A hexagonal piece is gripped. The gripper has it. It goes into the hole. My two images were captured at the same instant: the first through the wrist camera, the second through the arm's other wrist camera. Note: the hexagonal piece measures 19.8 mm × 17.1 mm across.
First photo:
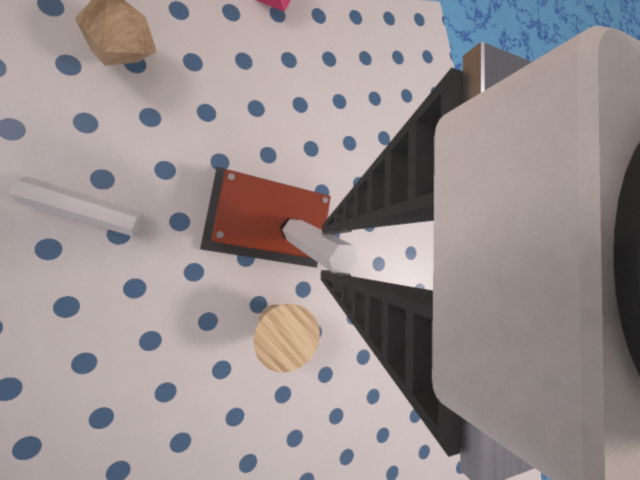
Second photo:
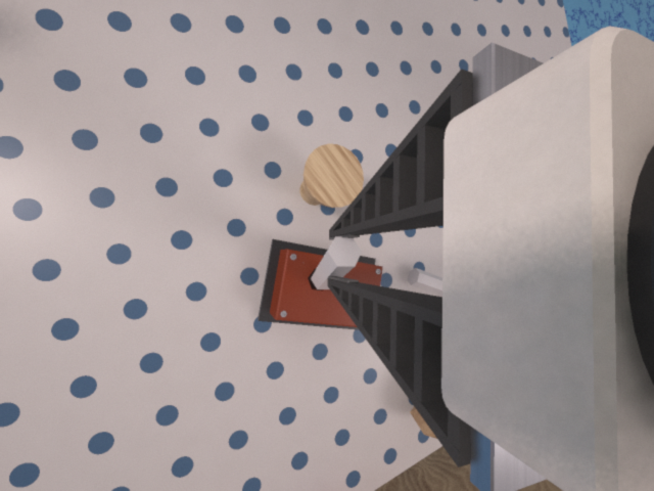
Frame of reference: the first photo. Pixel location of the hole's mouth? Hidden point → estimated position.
(291, 229)
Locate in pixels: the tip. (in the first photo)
(294, 230)
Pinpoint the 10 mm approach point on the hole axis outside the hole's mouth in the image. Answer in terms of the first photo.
(294, 228)
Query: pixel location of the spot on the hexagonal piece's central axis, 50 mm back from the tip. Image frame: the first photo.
(324, 248)
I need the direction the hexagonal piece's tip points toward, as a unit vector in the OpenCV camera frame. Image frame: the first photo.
[-0.47, -0.26, 0.84]
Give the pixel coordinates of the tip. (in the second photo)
(323, 278)
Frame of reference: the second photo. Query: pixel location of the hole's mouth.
(319, 279)
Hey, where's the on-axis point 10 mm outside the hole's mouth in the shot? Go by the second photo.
(323, 280)
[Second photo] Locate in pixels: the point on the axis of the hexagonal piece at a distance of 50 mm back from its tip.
(336, 262)
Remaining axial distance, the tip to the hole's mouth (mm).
Hard to tell from this far: about 0 to 17 mm. A closer look would settle it.
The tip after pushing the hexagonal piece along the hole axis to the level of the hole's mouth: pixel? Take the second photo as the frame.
(319, 277)
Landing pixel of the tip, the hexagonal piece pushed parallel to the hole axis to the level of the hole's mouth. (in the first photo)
(291, 230)
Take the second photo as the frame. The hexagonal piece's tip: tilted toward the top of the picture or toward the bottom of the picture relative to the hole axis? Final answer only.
Down
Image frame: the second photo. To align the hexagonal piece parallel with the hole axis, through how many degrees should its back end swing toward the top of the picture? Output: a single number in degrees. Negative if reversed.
-14
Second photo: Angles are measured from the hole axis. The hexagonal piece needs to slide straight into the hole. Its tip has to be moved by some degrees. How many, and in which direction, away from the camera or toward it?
13 degrees, toward the camera.
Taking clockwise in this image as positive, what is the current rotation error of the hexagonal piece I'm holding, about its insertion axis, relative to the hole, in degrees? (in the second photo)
-8°
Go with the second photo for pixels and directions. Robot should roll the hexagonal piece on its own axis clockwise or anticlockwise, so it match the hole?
clockwise
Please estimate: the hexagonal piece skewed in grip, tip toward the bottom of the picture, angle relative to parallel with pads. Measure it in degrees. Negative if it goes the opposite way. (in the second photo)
16
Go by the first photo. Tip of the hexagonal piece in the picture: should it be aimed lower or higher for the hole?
lower
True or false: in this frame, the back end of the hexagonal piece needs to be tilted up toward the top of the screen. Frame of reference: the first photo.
True
